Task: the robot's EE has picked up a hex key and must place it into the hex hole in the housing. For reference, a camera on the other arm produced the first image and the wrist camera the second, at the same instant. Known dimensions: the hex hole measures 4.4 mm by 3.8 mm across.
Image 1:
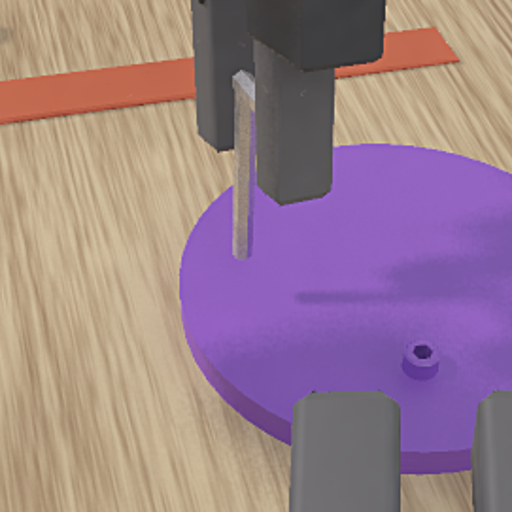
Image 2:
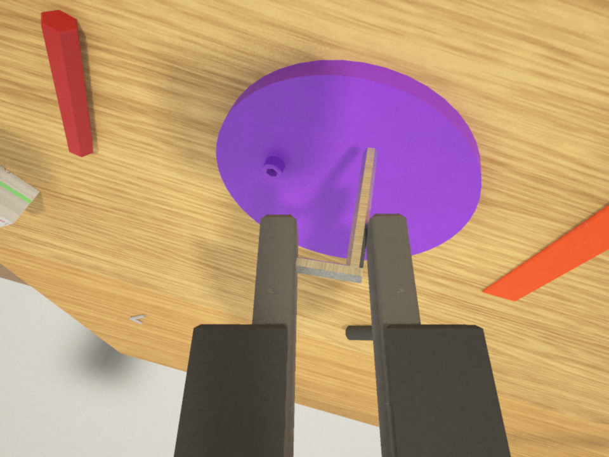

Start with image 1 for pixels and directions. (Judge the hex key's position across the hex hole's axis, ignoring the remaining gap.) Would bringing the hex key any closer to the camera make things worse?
No

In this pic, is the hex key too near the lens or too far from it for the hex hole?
Too far

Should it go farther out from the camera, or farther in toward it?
Farther in toward the camera, 15.8 mm.

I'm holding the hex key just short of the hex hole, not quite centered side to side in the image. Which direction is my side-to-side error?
Leftward.

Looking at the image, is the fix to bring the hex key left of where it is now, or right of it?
The fix is to bring it right.

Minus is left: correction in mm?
37.9 mm

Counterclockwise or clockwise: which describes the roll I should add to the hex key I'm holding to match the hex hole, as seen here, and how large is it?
Counterclockwise, 11.6°.

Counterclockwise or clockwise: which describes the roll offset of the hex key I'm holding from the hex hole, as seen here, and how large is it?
Clockwise, 11.6°.

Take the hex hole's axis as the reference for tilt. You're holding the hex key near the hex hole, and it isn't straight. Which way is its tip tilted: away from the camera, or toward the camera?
toward

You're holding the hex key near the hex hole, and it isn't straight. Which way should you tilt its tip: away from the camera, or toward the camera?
away
